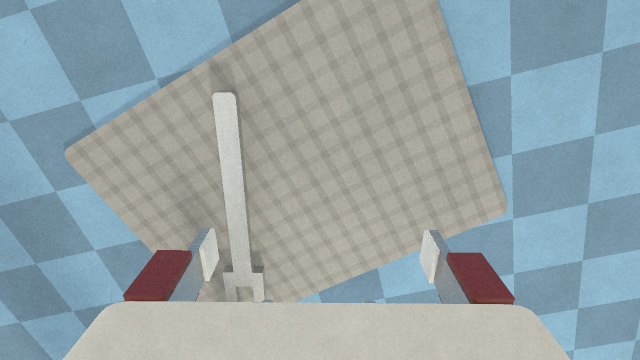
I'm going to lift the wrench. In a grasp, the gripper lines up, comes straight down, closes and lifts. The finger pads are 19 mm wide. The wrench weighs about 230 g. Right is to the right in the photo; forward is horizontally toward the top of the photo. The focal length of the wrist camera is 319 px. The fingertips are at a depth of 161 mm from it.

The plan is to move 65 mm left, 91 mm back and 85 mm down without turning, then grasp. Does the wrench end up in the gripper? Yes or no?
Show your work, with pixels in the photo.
Open fingertips: (184, 272) and (303, 273)
Their height above the table: 5 mm
Way in: clear.
The fingers overlap it by 4 mm from their tips.
Width at the pads: 33 mm
Once gripped, the pads press on it head-on.
Weight: about 230 g
Center of mass: (238, 220), 52 mm horizontally from the middle of where it's gripped
The pads can hold that.
Answer: Yes
